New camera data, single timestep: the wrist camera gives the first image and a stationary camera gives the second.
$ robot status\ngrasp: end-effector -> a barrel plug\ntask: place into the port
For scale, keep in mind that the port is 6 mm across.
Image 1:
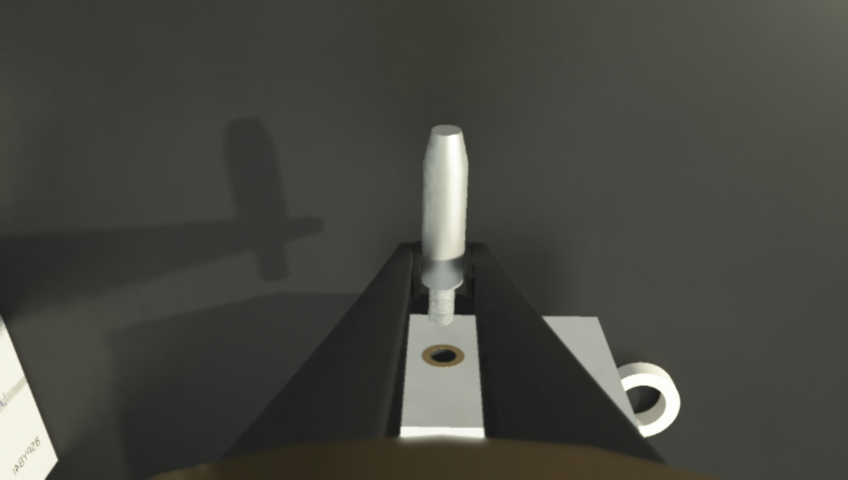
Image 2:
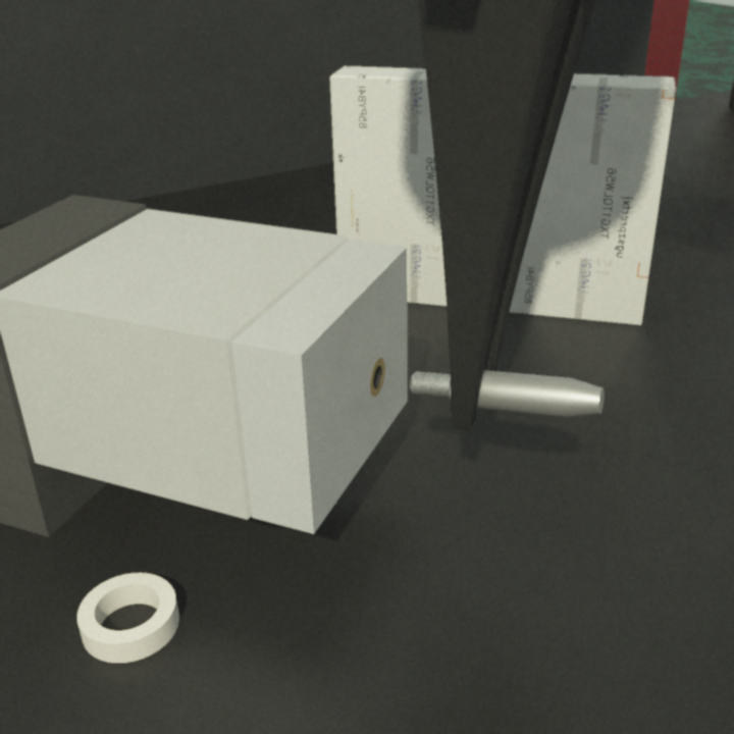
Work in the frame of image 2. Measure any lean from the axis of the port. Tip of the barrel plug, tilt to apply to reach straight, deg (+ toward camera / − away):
4°

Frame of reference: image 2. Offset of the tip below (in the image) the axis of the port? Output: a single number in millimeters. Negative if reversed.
-0.3

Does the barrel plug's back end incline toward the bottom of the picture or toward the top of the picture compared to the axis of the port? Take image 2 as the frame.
Up

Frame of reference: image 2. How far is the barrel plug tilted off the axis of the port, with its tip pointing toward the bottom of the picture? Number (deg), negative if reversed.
+5

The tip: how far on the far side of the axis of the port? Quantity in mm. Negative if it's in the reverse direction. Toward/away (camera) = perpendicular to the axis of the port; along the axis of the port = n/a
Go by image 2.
+0.5

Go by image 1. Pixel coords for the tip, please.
(440, 321)

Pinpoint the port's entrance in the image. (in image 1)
(443, 355)

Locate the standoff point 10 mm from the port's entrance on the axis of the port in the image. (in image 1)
(443, 316)

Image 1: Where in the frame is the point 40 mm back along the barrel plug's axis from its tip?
(445, 154)

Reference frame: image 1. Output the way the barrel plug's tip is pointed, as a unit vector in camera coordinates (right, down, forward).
[-0.01, 0.87, 0.50]

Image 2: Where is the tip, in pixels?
(412, 382)

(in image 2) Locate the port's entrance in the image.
(377, 377)

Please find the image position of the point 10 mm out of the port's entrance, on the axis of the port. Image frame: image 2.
(416, 384)

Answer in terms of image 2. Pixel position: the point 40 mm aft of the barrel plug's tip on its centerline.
(579, 398)

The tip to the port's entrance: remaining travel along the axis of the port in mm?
8.9 mm

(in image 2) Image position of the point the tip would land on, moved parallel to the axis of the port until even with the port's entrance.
(378, 376)

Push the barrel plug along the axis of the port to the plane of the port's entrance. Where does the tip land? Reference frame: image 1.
(440, 355)

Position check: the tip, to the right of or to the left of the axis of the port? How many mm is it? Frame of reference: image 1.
Left, 0.6 mm

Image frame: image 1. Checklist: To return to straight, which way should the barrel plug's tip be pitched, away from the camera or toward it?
The tip should be pitched 6° toward the camera.

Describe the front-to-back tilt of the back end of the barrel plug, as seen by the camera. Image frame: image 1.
Leaning toward the camera
